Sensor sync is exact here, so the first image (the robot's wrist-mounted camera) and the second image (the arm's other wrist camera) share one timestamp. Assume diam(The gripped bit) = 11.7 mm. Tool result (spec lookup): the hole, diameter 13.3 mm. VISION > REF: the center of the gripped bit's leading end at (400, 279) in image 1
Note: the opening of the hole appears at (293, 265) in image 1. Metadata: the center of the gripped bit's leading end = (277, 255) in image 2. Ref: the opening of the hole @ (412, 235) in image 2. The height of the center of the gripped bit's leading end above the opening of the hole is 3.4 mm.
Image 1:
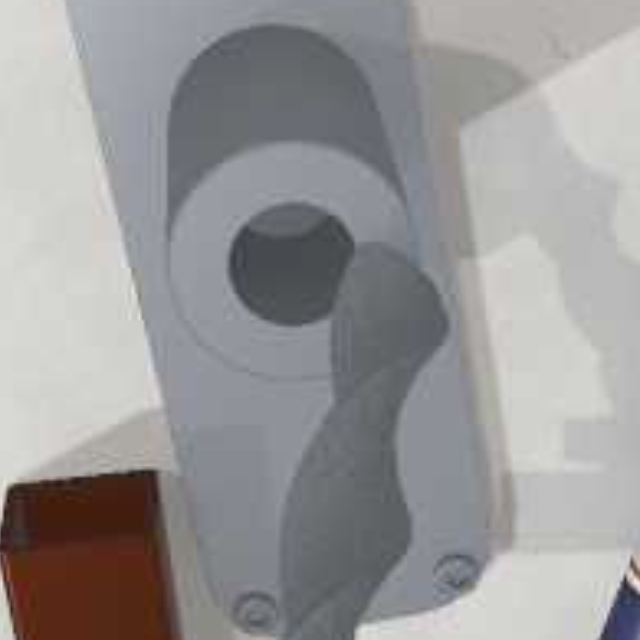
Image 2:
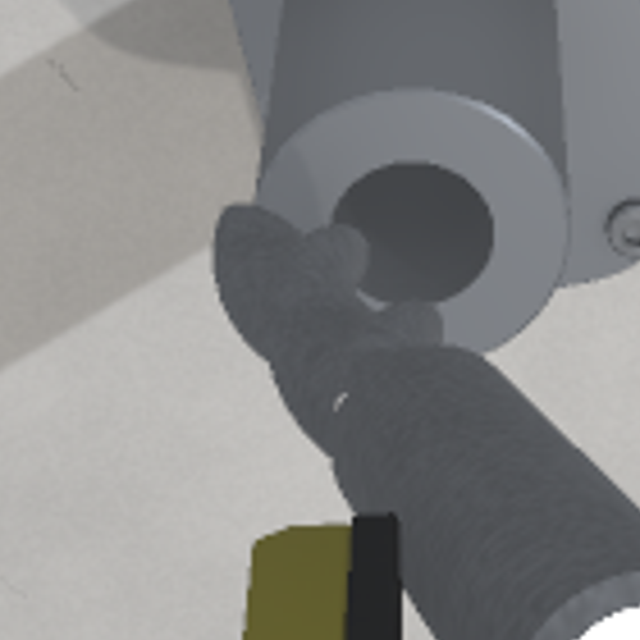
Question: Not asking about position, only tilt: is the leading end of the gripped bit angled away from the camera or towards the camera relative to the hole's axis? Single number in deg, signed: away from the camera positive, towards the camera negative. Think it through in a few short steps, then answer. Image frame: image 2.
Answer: Leading end at (277, 255)
50 mm back along its center line: (390, 395)
If it were straight, that would be at (230, 634)
The difference has a component of 216.5 px towards the camera
At about 13.45 px/mm, that's 216.5 / 13.45 = 16.1 mm
Its rear end leans asin(16.1 / 50) = 19° that way, so its leading end points away from the camera
So: 19
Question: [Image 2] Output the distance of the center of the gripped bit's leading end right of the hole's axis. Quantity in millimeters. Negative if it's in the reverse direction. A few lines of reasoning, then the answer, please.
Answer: Leading end at (277, 255), hole at (412, 235)
Gap along the axis ≈ 3.4 mm
Pushed straight in, it lands at (280, 234)
Its miss has a component of 131.5 px left
Scale that way ≈ 12.54 px/mm
Offset = 131.5 / 12.54 = 10.5 mm
So: -10.5
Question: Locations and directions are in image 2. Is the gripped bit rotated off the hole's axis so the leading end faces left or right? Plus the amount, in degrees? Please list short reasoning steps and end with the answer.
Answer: Leading end at (277, 255)
50 mm back along its center line: (390, 395)
If it were straight, that would be at (230, 634)
The difference has a component of 141.0 px right
At about 16.0 px/mm, that's 141.0 / 16.0 = 8.8 mm
Its rear end leans asin(8.8 / 50) = 10° that way, so its leading end points left
So: Left, 10 degrees
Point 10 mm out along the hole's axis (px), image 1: (298, 300)
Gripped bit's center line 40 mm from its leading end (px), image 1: (340, 559)
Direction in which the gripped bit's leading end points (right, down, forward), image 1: [0.13, -0.71, 0.70]
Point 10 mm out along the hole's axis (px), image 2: (409, 296)
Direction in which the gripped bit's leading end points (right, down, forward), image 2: [-0.31, -0.08, 0.95]
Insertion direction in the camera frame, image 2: [-0.10, -0.39, 0.92]
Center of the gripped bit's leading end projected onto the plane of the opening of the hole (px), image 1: (397, 268)
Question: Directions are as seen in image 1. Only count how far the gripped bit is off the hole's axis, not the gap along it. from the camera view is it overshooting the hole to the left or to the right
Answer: to the right
